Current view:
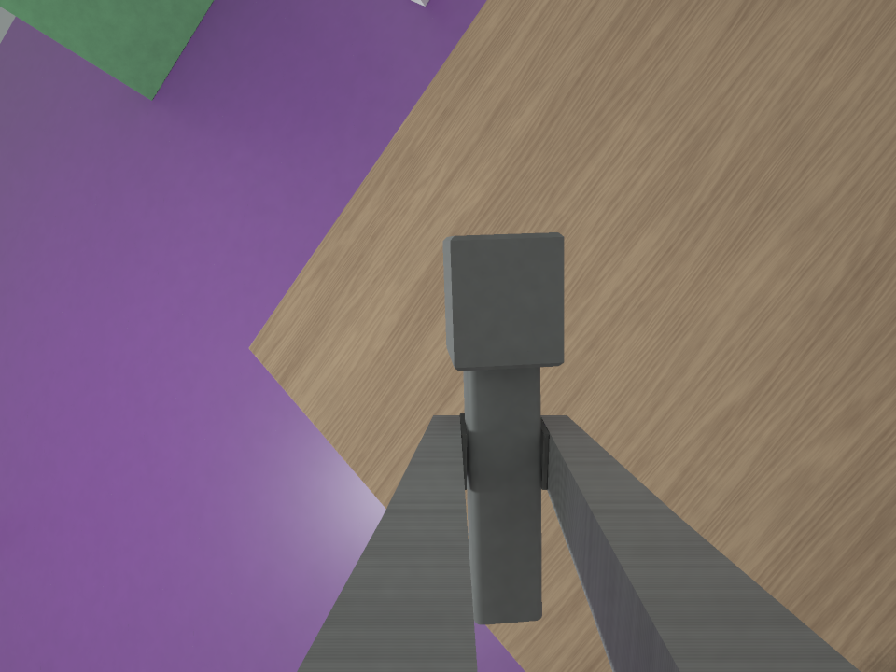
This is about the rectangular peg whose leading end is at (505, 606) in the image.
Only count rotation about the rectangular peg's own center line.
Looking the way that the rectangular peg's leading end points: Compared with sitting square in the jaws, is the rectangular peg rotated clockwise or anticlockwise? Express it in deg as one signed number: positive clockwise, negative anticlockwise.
-4
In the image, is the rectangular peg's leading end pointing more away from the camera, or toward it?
Away
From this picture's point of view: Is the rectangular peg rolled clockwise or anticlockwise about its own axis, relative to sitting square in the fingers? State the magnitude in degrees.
Anticlockwise, 4°
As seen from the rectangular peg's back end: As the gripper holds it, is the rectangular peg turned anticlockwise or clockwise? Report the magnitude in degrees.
Anticlockwise, 4°
